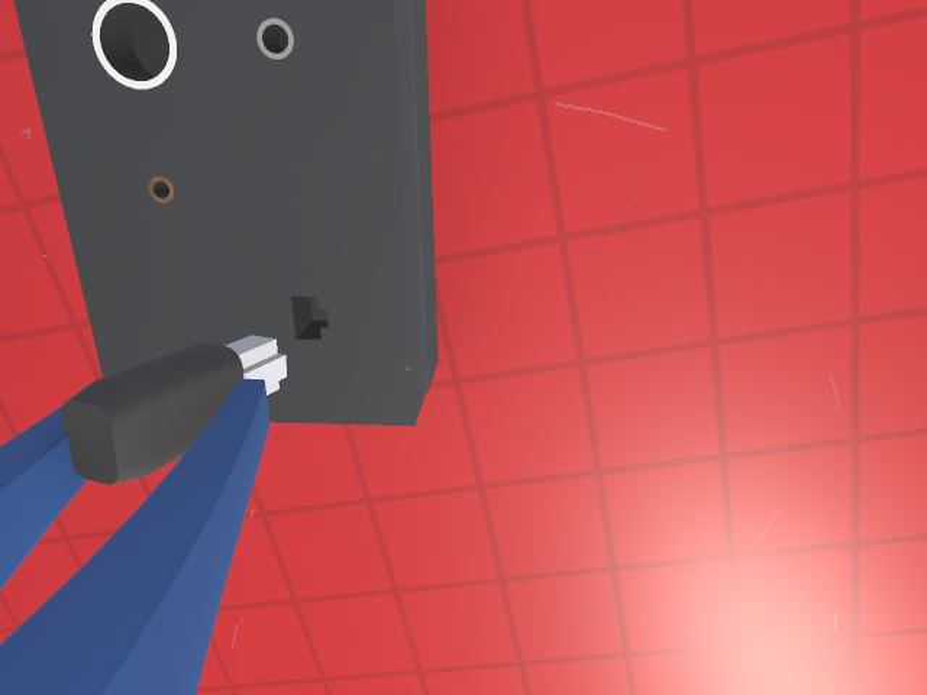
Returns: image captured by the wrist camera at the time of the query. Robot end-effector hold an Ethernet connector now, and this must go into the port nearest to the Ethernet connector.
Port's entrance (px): (306, 318)
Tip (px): (266, 361)
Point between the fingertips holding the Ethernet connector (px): (190, 399)
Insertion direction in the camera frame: [0.09, -0.37, 0.92]
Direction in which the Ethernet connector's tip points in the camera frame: [0.37, -0.27, 0.89]
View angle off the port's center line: 26.5°
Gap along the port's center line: 29.2 mm
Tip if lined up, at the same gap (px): (266, 361)
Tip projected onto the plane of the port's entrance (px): (306, 318)
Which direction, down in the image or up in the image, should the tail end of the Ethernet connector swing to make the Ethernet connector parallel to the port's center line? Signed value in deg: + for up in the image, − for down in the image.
-4.6
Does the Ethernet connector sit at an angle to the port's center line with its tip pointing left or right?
Right
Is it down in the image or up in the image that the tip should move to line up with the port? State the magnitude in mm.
0.0 mm
